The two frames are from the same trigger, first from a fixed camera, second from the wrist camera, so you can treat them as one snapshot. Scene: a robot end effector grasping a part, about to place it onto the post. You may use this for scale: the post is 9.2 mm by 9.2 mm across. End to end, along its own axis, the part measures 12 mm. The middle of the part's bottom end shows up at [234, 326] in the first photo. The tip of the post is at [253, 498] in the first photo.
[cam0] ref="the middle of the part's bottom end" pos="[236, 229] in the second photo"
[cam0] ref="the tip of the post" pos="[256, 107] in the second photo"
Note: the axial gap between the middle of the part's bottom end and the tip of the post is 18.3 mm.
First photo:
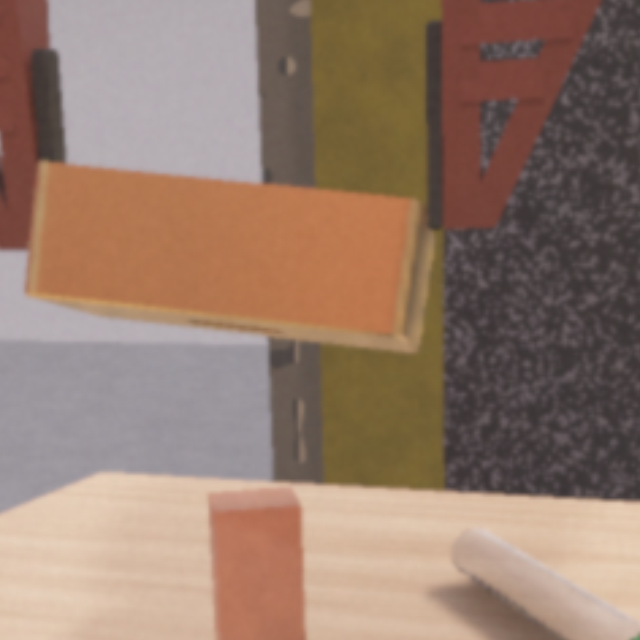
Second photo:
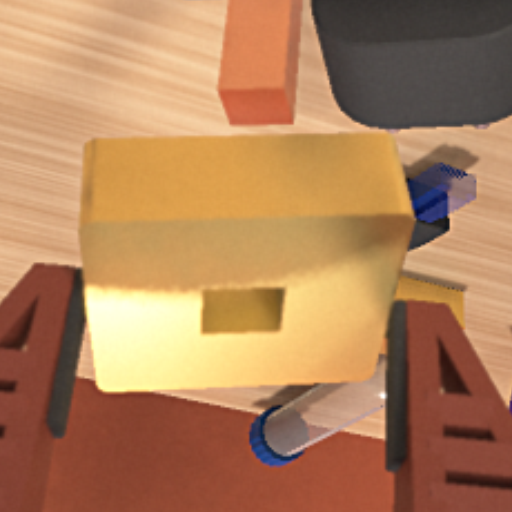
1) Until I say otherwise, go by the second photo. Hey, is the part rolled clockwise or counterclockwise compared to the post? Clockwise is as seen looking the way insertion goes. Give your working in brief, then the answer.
Across its leading end, its midline runs from [92, 233] to [375, 225]
Matched to the post, that would run from [98, 252] to [376, 205]
So it's rolled about 13° clockwise
Final answer: clockwise
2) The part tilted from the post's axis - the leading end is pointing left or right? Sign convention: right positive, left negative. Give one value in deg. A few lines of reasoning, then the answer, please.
Leading end at [236, 229]
10 mm back along its center line: [241, 295]
If it were straight, that would be at [228, 302]
The difference has a component of 11.9 px right
At about 8.15 px/mm, that's 11.9 / 8.15 = 1.5 mm
Its back end leans asin(1.5 / 10) = 9° that way, so its leading end points left
Final answer: -9
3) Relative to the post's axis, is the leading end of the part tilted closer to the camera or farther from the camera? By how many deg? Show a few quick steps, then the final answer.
If it were straight, the part would be seen about 64° from end-on
It's seen about 53° from end-on
Its back end leans 64 - 53 = 11° closer to the camera, so its leading end points farther from the camera
Final answer: farther, 11°
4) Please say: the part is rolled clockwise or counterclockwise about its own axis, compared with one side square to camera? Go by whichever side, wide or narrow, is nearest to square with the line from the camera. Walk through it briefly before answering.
Across its leading end, its midline runs from [92, 233] to [375, 225]
Square to the camera, that would run from [94, 240] to [376, 218]
So it's rolled about 5° clockwise
Final answer: clockwise
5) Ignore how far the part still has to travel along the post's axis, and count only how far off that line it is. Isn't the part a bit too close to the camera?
No
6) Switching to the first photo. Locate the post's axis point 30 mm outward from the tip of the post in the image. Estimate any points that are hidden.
[241, 206]
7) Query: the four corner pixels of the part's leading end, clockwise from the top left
[19, 294], [403, 338], [419, 353], [98, 316]
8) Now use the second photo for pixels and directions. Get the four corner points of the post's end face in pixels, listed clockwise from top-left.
[216, 89], [283, 87], [294, 124], [230, 126]
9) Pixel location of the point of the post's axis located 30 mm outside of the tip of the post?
[236, 313]
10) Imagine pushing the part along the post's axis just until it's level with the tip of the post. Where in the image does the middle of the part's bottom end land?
[248, 111]
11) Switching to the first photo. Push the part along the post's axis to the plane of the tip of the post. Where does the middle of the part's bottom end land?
[242, 501]
